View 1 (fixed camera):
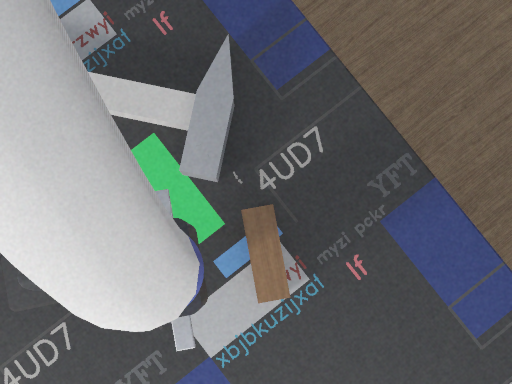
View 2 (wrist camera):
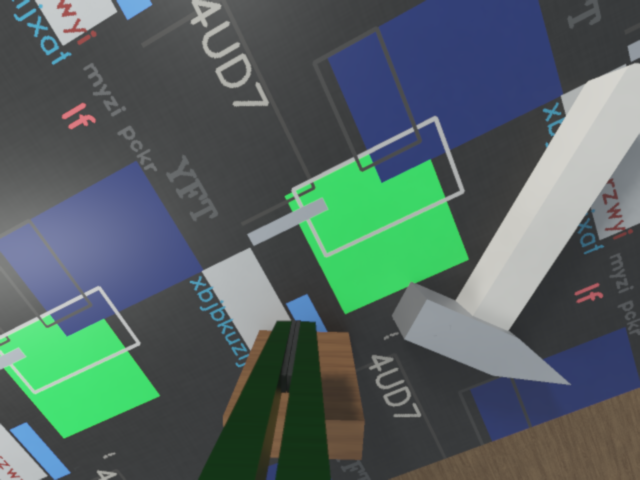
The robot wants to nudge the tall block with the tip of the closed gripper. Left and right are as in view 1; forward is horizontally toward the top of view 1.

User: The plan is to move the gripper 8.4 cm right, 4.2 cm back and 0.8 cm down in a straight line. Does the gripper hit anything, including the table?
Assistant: Yes.
